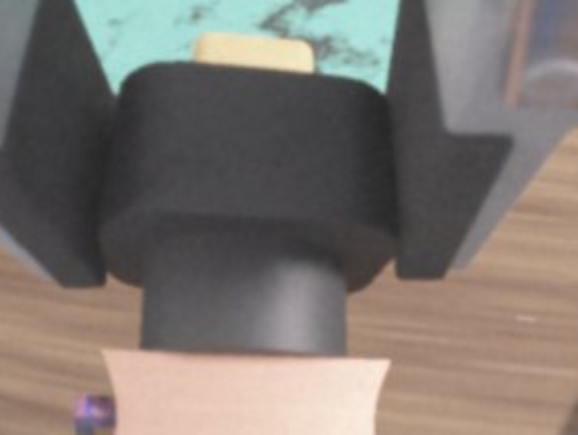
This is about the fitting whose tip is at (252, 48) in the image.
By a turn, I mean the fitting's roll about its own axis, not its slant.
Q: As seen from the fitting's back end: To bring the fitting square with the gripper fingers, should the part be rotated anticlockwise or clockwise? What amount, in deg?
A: 11.6° anticlockwise

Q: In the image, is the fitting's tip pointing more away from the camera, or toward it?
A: Away

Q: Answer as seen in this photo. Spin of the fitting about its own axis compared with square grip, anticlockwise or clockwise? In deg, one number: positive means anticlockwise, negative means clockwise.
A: -11.6
